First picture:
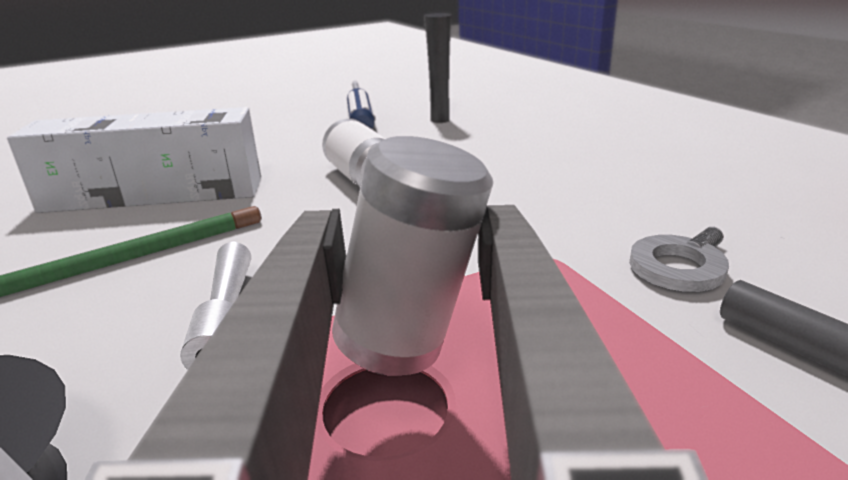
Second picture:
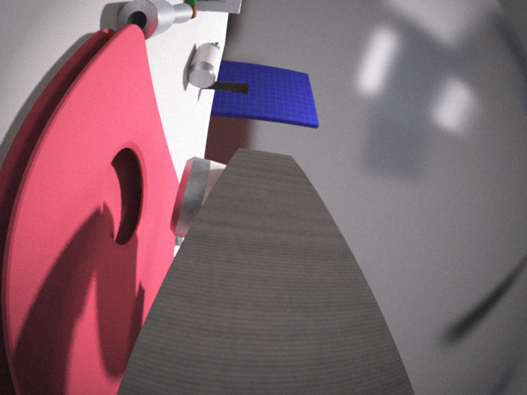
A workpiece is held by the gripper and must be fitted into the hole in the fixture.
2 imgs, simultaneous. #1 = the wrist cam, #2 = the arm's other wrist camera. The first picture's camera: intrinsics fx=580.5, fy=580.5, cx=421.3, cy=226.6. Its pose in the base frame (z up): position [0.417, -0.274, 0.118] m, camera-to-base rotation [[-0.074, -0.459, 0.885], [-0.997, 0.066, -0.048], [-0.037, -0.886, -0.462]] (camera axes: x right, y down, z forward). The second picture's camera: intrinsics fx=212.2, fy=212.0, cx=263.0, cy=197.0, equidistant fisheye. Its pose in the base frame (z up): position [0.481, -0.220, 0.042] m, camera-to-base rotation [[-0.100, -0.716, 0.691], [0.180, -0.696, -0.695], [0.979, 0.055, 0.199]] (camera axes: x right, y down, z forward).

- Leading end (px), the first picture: (385, 342)
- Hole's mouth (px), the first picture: (385, 402)
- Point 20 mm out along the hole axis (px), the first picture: (379, 339)
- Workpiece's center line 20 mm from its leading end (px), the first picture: (402, 275)
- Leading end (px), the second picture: (177, 193)
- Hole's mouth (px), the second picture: (129, 196)
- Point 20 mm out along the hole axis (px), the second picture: (187, 200)
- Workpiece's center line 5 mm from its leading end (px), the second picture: (191, 197)
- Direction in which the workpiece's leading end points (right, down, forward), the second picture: [-0.90, -0.25, -0.36]
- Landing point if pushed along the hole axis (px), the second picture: (133, 191)
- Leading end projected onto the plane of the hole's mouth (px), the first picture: (389, 392)
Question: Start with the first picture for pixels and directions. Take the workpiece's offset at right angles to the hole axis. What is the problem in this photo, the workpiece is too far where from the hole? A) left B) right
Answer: B
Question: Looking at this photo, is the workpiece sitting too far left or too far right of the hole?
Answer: It's sitting too far right.
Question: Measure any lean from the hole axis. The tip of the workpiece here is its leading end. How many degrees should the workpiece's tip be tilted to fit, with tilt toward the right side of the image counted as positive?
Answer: 15.3°
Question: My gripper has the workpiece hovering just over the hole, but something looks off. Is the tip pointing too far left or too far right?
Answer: Too far left.
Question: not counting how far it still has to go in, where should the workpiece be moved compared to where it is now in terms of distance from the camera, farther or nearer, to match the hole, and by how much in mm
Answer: nearer, 3.7 mm
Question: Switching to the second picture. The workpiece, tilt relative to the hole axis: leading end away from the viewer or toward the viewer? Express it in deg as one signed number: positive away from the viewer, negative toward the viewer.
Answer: -10.6
